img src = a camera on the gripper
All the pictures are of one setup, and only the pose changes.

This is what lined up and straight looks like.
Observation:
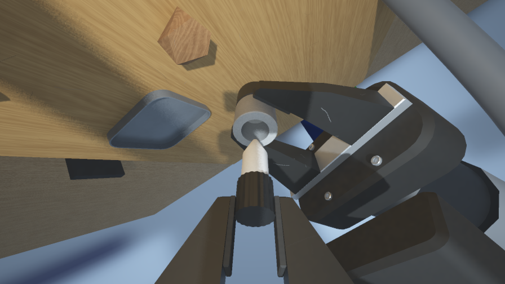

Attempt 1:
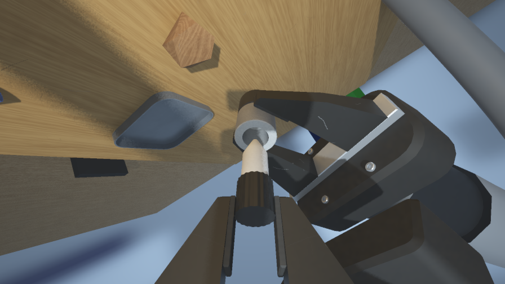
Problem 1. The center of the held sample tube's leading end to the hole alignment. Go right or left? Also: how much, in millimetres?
0 mm
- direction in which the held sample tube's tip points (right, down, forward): [0.01, -0.65, 0.76]
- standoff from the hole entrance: 10 mm

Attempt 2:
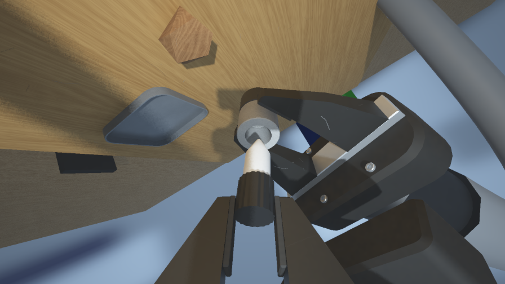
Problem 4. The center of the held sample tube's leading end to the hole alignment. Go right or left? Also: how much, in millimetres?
0 mm
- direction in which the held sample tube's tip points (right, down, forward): [0.06, -0.65, 0.76]
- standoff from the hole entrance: 10 mm

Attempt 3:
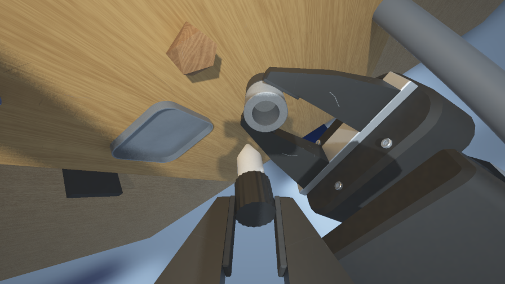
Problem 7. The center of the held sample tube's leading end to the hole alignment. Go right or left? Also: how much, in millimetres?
9 mm right
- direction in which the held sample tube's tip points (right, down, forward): [-0.09, -0.57, 0.82]
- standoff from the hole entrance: 14 mm

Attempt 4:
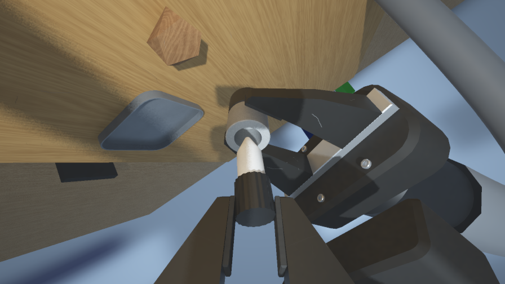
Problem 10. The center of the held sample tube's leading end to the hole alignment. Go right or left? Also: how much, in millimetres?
0 mm
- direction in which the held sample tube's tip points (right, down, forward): [-0.09, -0.68, 0.72]
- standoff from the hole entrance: 6 mm

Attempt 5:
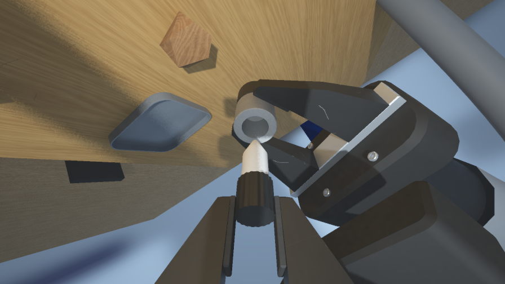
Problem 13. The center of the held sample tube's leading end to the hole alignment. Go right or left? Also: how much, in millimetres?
0 mm
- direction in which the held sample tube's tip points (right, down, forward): [0.01, -0.64, 0.77]
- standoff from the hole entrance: 11 mm

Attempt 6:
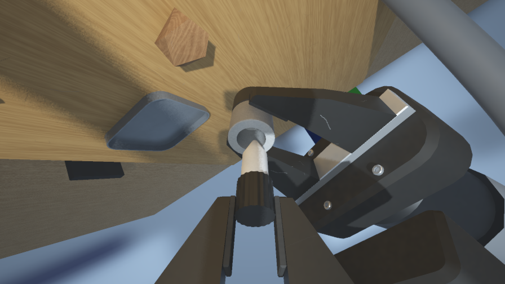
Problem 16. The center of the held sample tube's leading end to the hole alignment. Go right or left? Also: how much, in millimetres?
2 mm left
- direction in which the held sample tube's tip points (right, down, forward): [0.01, -0.63, 0.77]
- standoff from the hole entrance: 2 mm

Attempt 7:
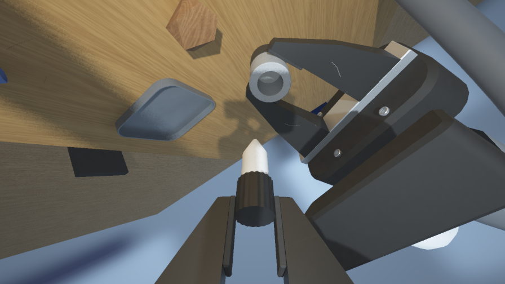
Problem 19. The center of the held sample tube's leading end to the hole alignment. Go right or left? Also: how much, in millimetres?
9 mm right
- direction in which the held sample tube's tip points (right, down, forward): [0.01, -0.65, 0.76]
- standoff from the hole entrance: 29 mm
